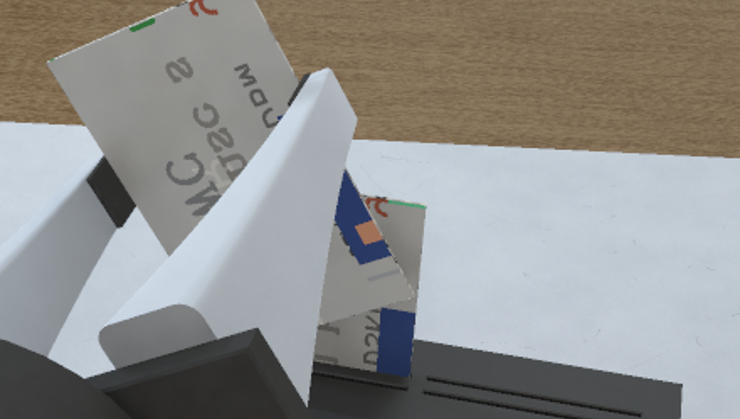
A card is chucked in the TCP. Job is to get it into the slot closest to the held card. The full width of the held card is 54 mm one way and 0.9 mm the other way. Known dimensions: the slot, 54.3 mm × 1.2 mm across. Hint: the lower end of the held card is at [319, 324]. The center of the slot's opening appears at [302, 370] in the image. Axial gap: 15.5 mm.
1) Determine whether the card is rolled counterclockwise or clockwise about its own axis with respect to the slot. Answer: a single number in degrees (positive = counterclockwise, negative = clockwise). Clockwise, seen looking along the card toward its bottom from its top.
-1
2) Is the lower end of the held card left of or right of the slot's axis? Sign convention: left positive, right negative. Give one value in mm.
-3.9
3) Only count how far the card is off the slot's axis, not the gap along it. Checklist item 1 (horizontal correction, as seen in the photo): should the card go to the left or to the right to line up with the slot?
Left
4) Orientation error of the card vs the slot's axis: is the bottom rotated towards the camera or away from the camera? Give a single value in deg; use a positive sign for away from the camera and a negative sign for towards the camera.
-8
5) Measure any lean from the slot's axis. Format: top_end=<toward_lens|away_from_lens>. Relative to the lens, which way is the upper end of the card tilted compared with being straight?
top_end=away_from_lens
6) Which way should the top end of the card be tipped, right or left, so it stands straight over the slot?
It should be tipped right.
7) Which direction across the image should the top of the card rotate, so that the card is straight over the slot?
Right
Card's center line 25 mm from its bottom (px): [271, 243]
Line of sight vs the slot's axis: 50°
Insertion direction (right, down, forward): [-0.04, 0.77, 0.63]
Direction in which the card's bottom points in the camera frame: [0.45, 0.76, 0.46]
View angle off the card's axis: 64°
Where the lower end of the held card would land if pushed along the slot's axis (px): [317, 372]
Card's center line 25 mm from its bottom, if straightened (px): [322, 241]
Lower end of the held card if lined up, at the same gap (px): [303, 322]
